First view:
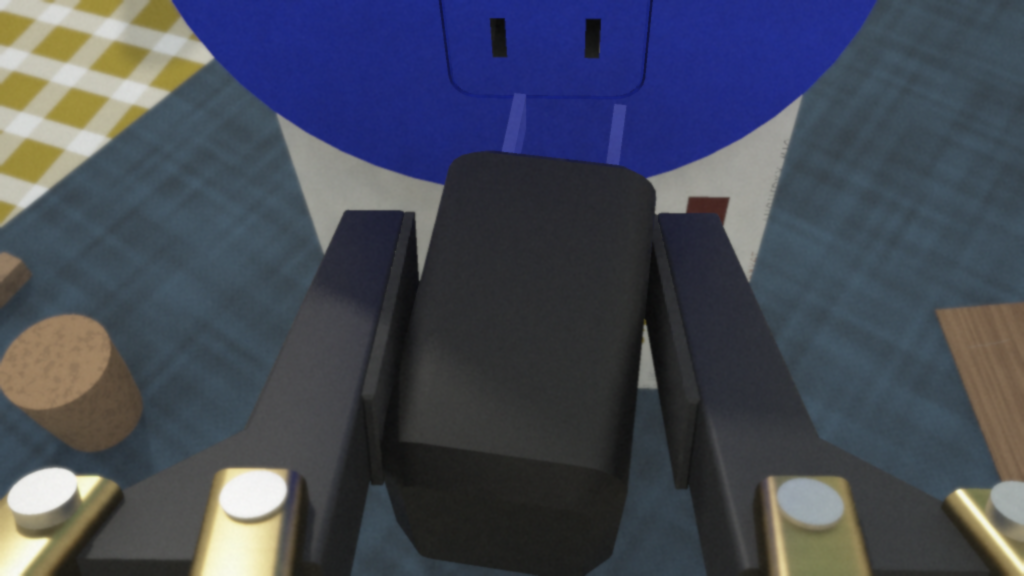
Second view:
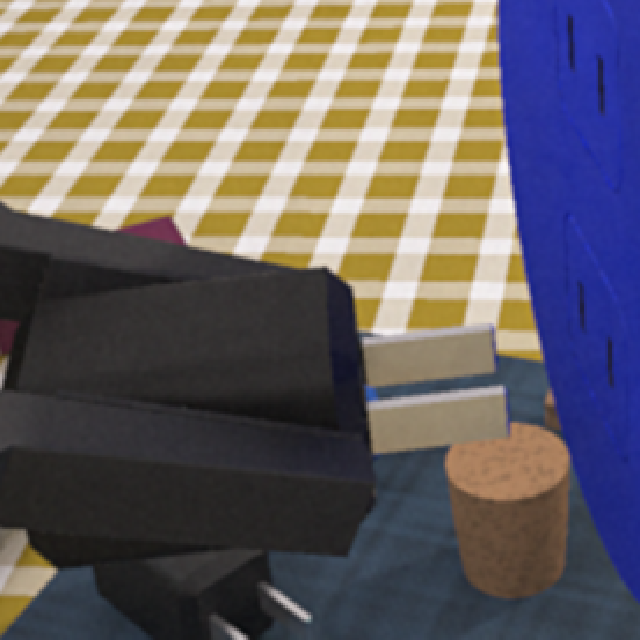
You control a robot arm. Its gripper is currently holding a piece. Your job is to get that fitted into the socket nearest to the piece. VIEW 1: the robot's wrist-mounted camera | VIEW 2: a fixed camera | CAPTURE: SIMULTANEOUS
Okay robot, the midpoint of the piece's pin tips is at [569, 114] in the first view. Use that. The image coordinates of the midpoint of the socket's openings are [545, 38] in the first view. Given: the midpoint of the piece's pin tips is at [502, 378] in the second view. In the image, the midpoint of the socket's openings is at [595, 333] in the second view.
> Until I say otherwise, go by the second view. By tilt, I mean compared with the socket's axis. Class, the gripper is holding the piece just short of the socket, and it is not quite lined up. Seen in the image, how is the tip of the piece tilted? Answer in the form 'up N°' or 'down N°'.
down 3°

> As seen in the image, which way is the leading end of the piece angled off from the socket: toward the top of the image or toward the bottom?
bottom

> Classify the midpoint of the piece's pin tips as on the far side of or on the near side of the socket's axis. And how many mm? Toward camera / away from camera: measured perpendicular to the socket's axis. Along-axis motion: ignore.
1.9 mm to the near side

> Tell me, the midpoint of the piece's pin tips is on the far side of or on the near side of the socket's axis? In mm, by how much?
1.9 mm to the near side

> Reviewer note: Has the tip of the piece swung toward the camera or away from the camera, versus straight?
The tip has swung 5° toward the camera.

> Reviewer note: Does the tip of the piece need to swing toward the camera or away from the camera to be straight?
The tip needs to swing 5° away from the camera.

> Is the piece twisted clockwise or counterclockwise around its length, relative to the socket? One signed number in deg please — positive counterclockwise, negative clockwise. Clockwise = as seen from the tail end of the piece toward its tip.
-2

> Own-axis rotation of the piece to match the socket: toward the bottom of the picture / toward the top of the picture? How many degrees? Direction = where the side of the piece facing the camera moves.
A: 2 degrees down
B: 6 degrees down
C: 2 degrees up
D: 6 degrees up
C

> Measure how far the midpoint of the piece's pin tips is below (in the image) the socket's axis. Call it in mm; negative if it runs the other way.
3.4

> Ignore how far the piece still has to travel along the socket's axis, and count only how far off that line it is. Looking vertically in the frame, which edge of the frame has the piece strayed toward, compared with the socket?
The bottom edge
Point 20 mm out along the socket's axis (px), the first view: [539, 148]
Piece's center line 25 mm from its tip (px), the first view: [542, 272]
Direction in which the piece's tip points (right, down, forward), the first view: [0.16, -0.82, 0.54]
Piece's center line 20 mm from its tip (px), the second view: [334, 398]
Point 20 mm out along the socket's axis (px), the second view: [433, 360]
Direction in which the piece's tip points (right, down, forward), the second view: [0.99, -0.11, 0.04]
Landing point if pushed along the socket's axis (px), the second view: [603, 361]
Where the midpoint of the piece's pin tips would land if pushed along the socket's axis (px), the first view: [571, 48]

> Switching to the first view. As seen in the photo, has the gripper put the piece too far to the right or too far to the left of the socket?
It has put it too far to the right.

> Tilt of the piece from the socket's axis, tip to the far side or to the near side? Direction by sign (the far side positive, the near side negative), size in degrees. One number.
-1
